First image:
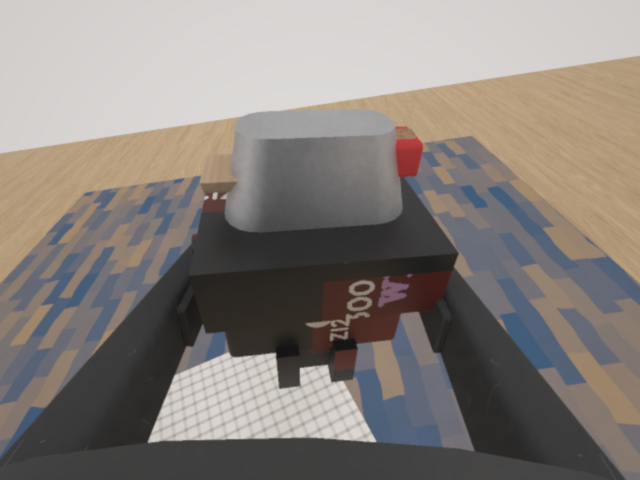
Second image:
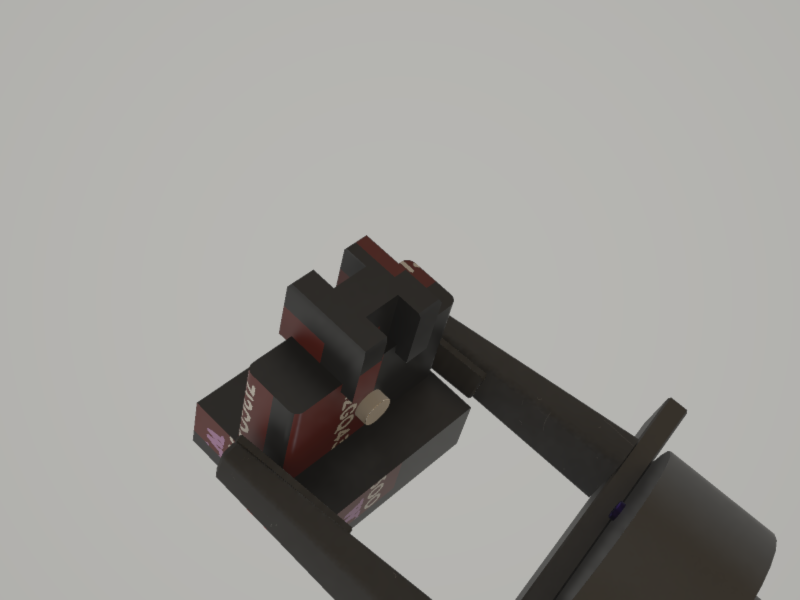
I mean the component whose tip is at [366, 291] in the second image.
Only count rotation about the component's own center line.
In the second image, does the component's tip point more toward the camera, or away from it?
toward

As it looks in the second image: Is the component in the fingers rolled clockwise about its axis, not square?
yes

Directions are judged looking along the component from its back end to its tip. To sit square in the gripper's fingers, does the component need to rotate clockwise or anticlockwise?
clockwise

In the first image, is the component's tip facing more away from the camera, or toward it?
away
